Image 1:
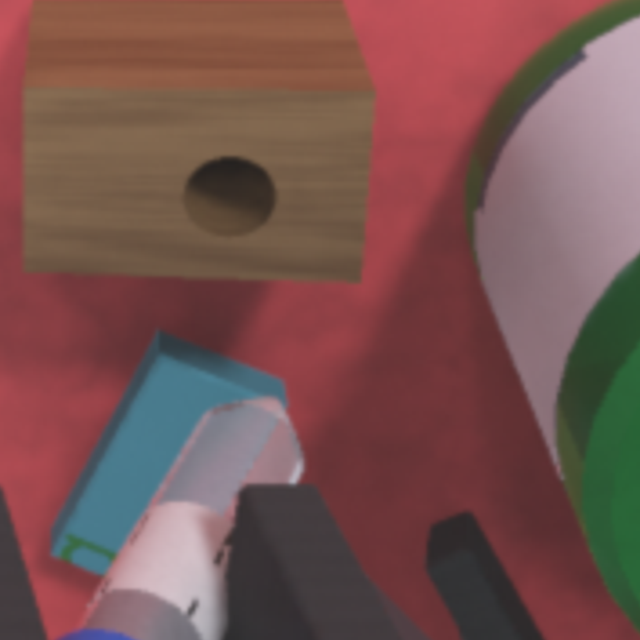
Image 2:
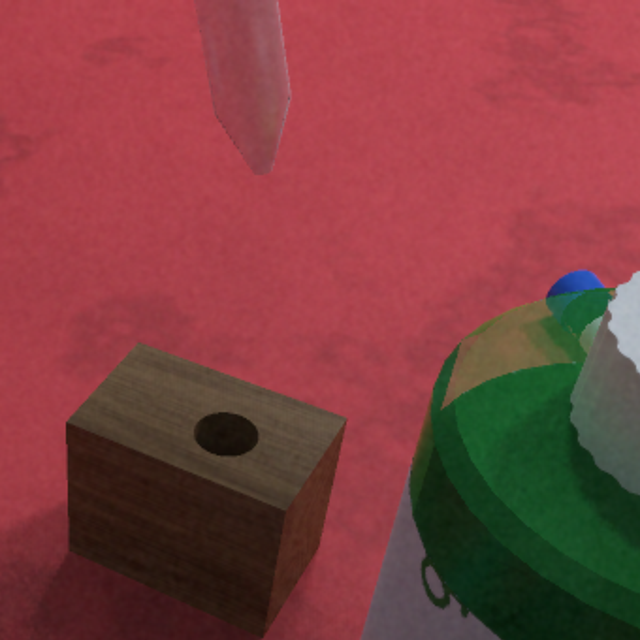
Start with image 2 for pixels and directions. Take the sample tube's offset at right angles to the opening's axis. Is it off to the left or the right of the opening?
right

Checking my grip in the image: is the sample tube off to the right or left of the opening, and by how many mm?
Right, 1 mm

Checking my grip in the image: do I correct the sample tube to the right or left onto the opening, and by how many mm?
Left, 1 mm

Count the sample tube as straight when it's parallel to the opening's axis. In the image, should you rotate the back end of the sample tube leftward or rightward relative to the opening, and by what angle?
Rightward, 15.4°

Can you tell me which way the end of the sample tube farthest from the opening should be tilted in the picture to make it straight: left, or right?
Right

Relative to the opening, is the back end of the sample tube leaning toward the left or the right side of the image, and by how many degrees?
Toward the left side, 15.4 degrees

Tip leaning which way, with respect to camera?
Toward the camera.

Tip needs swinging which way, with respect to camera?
Away from the camera.
